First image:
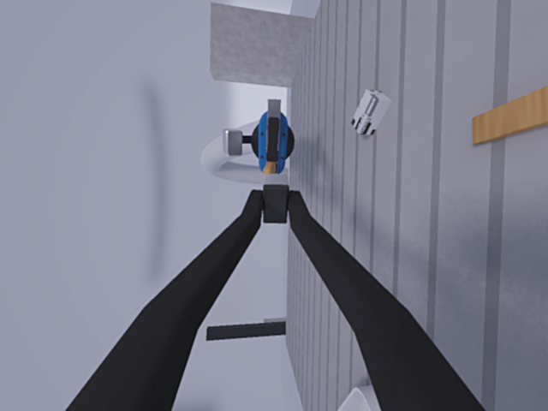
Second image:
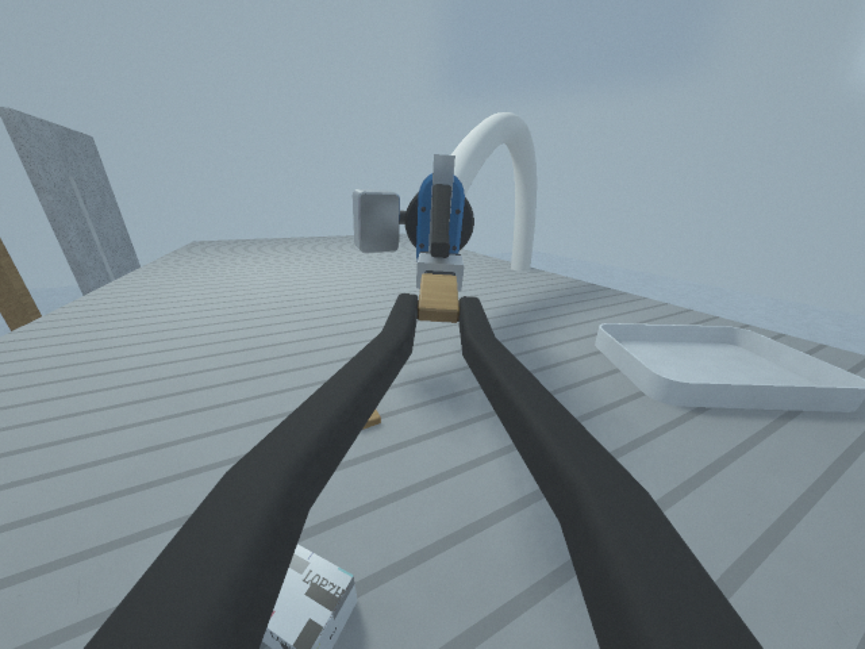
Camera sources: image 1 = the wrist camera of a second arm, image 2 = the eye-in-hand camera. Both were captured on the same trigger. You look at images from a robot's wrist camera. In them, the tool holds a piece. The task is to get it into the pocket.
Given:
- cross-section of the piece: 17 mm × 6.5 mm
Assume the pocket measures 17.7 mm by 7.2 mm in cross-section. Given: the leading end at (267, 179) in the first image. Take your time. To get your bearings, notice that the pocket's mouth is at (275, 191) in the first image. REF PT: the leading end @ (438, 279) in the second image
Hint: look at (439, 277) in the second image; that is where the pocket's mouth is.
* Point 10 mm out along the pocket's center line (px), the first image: (275, 186)
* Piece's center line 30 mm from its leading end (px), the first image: (272, 168)
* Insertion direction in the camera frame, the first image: [0.00, 0.47, -0.88]
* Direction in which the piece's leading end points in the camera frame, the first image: [-0.14, 0.46, -0.88]
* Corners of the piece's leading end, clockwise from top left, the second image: (423, 274), (455, 276), (454, 285), (422, 283)
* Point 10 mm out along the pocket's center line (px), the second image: (439, 283)
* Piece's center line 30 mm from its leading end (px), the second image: (438, 315)
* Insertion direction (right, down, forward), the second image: [0.02, -0.48, 0.88]
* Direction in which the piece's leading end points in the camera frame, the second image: [0.03, -0.60, 0.80]
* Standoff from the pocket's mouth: 22.6 mm
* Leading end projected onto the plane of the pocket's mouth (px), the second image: (439, 265)
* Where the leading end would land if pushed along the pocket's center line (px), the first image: (265, 189)

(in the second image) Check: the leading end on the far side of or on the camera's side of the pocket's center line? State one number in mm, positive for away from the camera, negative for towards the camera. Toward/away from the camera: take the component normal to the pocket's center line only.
-6.9

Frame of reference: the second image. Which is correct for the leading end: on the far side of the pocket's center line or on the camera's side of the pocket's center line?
Camera's side

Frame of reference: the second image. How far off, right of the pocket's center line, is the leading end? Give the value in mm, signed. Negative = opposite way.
-0.4

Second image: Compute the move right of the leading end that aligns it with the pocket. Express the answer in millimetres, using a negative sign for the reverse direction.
+0.4

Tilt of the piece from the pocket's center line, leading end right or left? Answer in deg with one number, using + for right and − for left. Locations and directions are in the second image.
0

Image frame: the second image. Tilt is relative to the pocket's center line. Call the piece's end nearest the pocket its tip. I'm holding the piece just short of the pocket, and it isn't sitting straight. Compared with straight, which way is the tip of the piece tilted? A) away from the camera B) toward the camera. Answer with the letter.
B

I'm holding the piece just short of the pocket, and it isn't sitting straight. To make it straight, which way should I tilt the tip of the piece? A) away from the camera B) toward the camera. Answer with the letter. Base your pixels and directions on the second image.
A

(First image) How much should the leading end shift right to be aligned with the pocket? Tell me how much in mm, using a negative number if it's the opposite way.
+6.9

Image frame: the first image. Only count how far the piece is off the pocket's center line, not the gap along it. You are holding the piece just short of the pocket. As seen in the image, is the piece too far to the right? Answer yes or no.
No

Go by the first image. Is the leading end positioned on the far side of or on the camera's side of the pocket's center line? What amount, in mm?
Camera's side, 0.7 mm
